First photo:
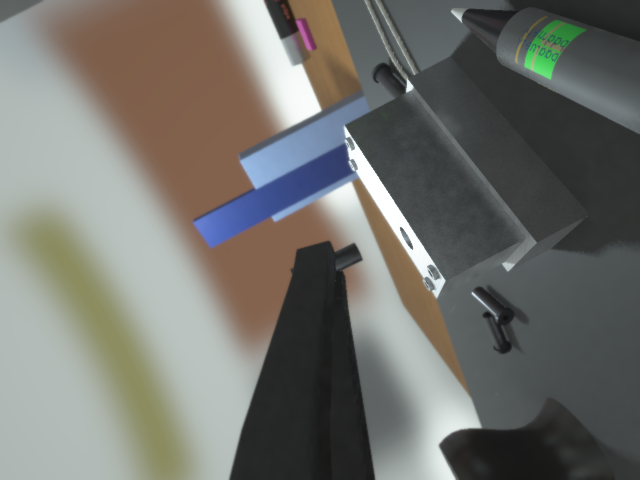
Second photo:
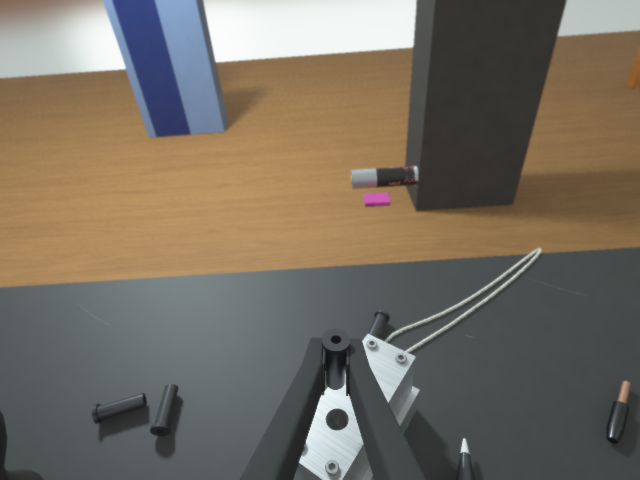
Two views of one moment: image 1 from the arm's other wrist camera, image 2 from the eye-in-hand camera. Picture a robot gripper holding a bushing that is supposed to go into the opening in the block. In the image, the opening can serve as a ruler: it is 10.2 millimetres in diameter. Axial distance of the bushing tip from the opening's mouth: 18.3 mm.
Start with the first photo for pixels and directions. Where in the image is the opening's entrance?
(406, 238)
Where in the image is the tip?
(358, 251)
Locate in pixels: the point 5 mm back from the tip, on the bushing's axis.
(347, 256)
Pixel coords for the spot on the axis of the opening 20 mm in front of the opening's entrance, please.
(360, 262)
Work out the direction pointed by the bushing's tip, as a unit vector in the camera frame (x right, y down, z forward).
[0.90, -0.43, 0.04]
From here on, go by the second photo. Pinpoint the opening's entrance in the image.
(337, 419)
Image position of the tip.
(335, 381)
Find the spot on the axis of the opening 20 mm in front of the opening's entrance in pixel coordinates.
(335, 393)
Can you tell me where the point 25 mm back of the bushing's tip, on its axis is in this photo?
(335, 343)
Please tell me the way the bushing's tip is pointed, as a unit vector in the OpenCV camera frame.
[0.02, 0.80, 0.60]
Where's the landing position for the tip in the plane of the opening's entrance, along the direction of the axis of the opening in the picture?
(337, 405)
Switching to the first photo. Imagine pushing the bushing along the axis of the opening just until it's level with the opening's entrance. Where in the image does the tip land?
(398, 230)
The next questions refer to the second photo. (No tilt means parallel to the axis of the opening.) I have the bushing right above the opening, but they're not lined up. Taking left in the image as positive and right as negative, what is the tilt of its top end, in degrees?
-3°
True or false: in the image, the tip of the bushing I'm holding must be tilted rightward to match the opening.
True
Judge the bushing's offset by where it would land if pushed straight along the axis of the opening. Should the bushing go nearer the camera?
Yes
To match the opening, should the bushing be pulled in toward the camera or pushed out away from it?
Pulled in
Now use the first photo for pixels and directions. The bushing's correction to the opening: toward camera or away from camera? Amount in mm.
Toward camera, 5 mm.
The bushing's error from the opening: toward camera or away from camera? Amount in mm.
Away from camera, 5 mm.
